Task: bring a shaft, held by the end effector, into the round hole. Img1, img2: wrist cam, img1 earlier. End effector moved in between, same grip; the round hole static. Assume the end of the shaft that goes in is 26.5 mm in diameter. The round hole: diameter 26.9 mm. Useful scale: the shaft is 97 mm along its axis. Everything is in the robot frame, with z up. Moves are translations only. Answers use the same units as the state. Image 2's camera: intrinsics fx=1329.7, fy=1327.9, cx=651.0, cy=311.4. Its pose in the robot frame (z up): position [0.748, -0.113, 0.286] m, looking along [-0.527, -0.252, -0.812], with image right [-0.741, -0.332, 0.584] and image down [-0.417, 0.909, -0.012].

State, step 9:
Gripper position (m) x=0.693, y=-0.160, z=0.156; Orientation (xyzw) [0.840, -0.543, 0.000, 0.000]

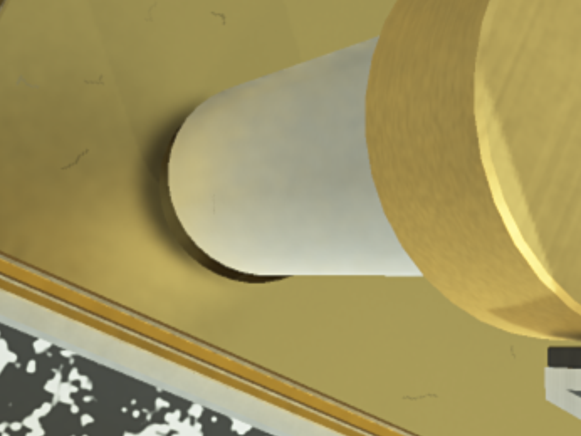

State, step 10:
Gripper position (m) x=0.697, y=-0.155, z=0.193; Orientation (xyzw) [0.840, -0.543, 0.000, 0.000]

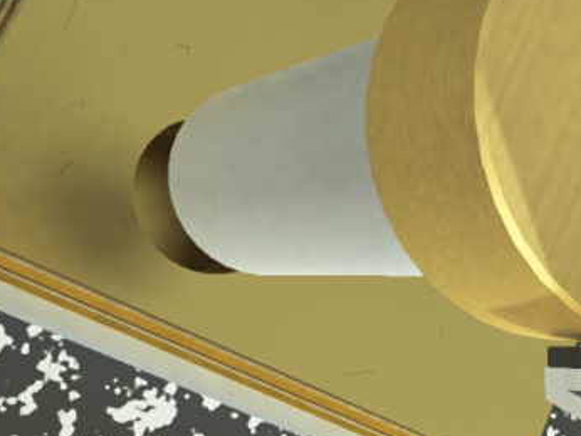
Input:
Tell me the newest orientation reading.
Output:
[0.840, -0.543, 0.000, 0.000]
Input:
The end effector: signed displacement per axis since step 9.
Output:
x=0.004, y=0.005, z=0.037
